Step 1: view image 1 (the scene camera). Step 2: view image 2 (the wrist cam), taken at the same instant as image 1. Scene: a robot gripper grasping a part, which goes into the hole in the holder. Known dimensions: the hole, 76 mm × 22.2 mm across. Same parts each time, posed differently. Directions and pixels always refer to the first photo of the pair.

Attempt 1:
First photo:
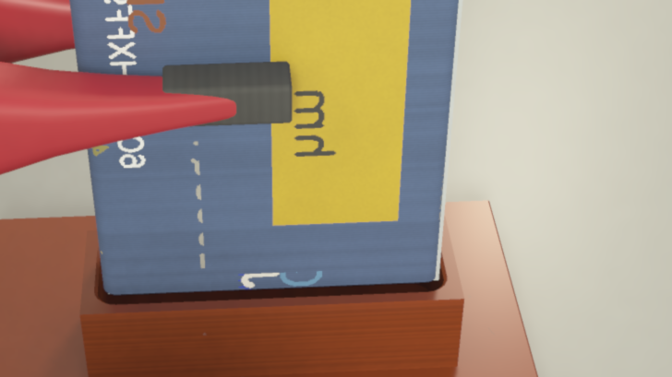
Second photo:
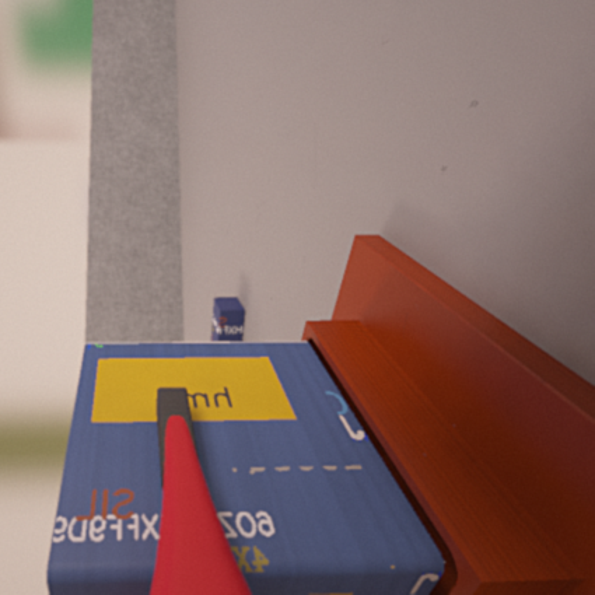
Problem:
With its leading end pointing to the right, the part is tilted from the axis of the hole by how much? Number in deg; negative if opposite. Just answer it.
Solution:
0

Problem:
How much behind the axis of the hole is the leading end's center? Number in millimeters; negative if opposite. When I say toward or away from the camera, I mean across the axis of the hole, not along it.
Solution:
0.0

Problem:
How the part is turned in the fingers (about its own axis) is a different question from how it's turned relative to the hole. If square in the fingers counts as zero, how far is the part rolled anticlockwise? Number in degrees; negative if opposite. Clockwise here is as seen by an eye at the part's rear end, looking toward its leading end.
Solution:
0

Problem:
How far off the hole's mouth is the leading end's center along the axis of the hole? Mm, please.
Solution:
0.6 mm

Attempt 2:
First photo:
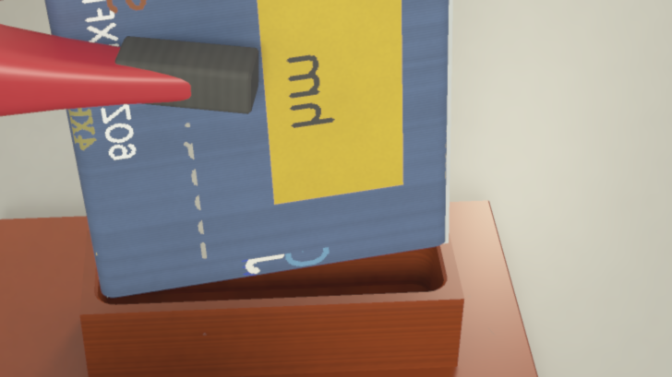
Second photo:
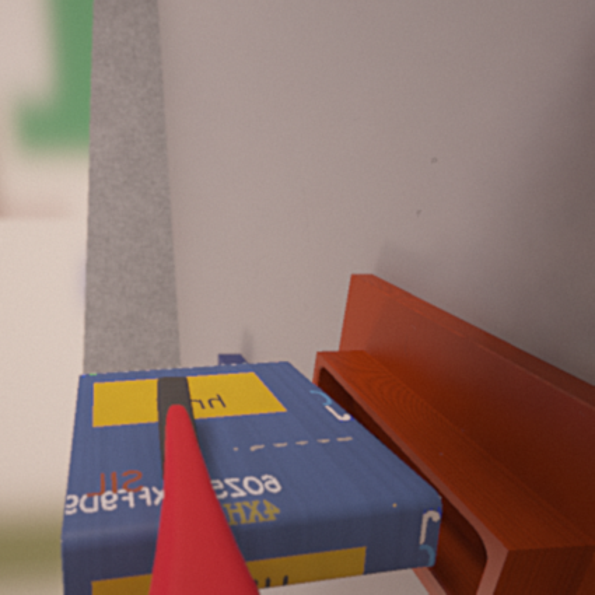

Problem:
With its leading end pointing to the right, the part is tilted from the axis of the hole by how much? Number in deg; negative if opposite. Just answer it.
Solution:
+3

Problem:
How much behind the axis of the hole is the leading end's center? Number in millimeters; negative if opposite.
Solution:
-8.6

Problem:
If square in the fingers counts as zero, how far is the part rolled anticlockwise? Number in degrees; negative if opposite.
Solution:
+17

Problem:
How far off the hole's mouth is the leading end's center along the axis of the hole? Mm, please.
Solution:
12.4 mm

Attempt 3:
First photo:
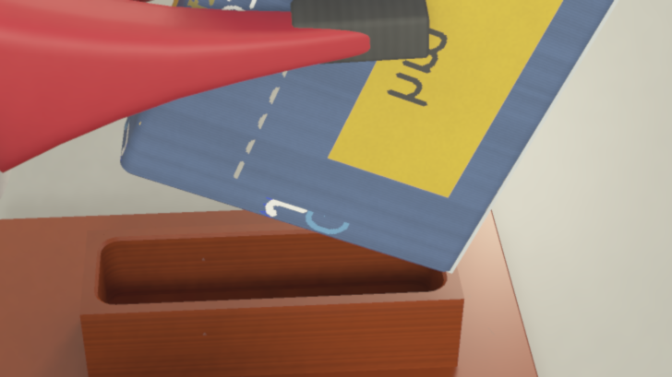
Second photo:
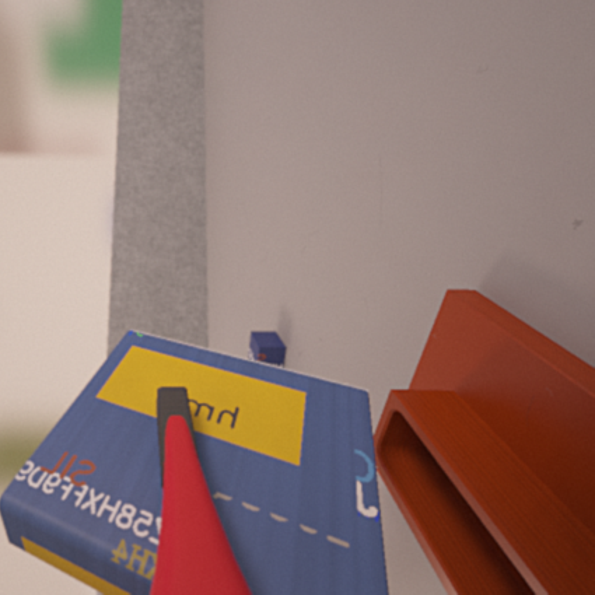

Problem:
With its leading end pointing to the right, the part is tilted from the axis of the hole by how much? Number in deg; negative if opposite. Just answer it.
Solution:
-23

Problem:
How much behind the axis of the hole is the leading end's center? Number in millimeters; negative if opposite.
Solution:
-7.4

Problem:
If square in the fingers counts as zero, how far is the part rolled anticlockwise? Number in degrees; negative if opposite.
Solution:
0

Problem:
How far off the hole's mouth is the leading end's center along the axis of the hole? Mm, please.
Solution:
23.8 mm

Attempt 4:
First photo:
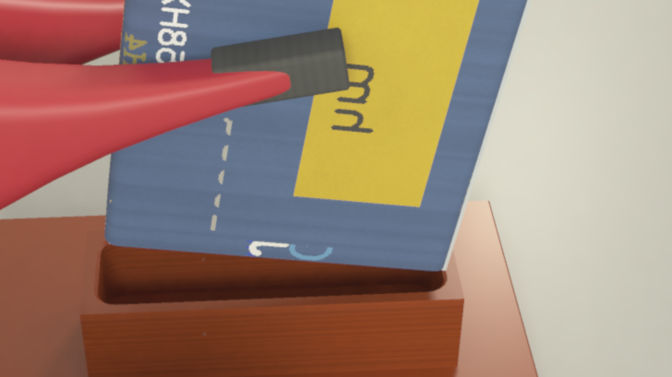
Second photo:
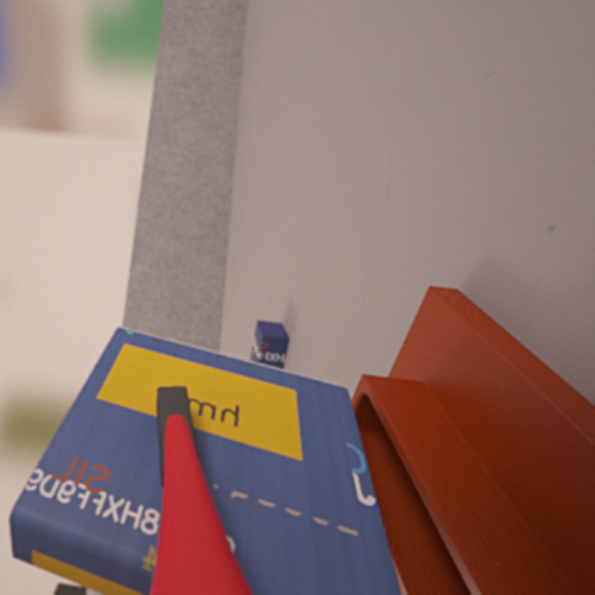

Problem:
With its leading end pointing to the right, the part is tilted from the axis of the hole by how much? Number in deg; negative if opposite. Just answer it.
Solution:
-9

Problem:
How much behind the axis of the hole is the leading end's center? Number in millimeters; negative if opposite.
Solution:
-3.1

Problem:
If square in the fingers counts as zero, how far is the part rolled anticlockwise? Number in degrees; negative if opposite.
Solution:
+1

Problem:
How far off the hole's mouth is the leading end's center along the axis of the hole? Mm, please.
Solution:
11.9 mm

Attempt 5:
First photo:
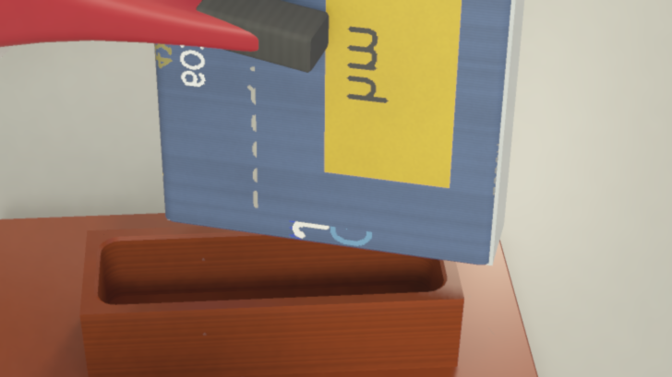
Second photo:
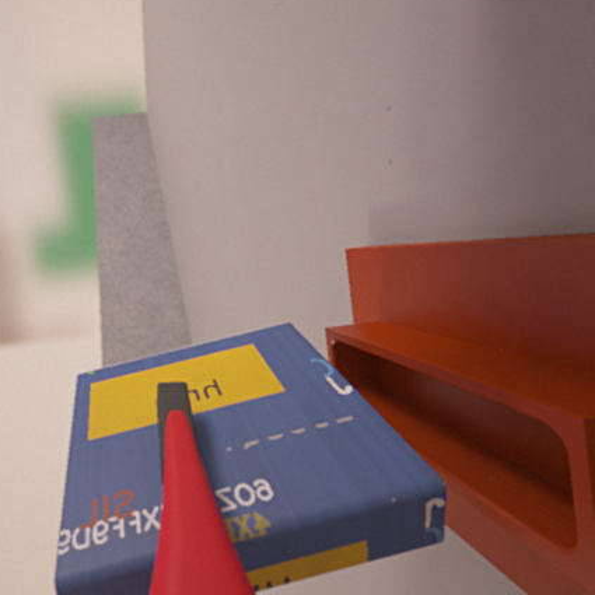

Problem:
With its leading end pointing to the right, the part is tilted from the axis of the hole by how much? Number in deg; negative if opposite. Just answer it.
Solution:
0

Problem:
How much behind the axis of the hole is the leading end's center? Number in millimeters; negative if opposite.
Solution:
+3.3

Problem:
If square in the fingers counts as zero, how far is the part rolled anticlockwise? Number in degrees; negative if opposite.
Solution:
+9

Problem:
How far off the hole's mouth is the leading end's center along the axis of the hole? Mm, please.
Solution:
9.2 mm
